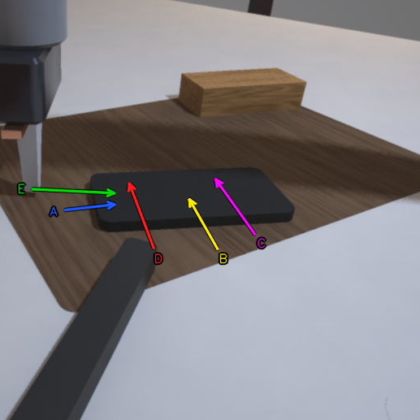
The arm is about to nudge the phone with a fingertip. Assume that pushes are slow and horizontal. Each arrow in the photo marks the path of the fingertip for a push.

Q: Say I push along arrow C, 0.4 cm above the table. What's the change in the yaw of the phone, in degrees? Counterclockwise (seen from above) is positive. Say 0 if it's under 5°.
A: 40
